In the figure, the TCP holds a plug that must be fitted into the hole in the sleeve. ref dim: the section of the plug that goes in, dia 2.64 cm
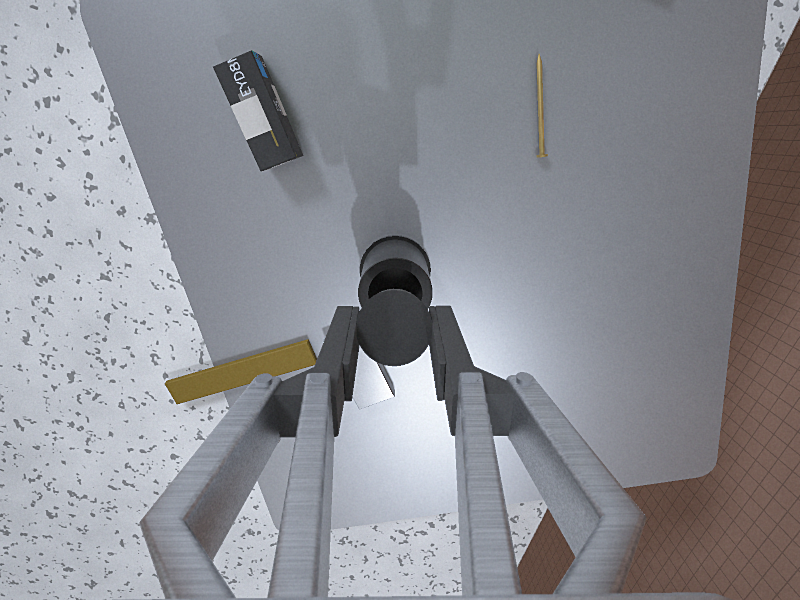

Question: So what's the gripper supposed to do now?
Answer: Tilt the plug's rear end 16° away from the viewer, pivoting on its leading end. Move the plug 2 mm toward the viewer. Then push it straight in.
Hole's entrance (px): (395, 294)
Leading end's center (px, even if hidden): (395, 315)
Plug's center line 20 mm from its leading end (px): (394, 321)
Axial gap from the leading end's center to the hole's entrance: 21 mm
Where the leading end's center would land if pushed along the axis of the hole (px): (395, 298)
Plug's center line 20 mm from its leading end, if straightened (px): (395, 334)
